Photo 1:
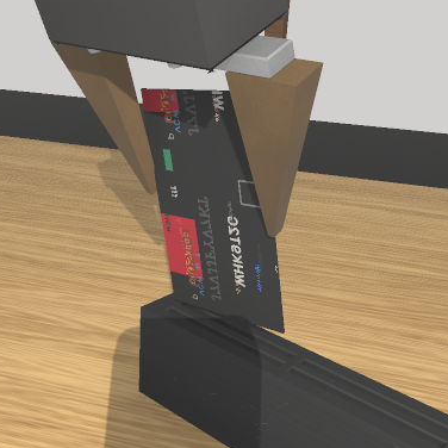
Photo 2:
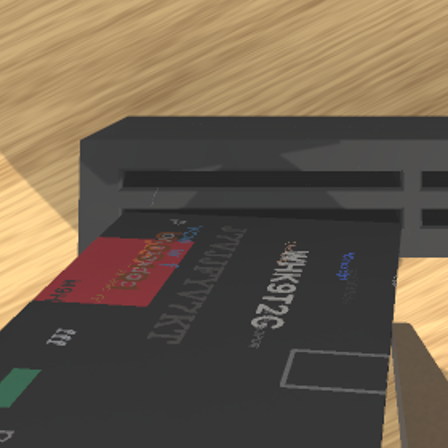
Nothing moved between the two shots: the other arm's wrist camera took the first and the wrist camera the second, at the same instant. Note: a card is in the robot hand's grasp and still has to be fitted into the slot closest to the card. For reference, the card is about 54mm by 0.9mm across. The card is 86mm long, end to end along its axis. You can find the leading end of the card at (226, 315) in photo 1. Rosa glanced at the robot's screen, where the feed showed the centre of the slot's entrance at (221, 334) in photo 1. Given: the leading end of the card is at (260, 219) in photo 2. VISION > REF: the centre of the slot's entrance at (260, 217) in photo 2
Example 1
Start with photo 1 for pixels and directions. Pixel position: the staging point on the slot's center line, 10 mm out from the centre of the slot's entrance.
(222, 311)

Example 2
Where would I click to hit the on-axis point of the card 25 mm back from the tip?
(218, 255)

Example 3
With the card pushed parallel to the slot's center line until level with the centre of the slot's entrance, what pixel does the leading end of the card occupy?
(224, 333)

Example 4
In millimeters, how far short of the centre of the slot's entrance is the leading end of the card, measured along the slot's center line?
7.8 mm

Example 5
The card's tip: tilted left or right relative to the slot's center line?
right

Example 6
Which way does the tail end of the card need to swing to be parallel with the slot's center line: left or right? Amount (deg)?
10 degrees right

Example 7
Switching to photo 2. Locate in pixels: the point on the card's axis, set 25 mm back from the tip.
(228, 275)

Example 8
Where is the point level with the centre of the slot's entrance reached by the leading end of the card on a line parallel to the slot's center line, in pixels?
(263, 209)

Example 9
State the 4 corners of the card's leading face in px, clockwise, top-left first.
(132, 211), (394, 222), (394, 227), (132, 216)

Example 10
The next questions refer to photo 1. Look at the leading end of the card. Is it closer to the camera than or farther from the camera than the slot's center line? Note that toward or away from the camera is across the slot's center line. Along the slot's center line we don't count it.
farther

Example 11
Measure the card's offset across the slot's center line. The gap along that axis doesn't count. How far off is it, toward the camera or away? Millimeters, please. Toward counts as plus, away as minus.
-1.0 mm

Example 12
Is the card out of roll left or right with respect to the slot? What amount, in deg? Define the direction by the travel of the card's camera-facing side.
0 degrees

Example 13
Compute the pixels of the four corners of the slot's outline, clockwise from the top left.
(166, 309), (171, 306), (283, 361), (278, 365)
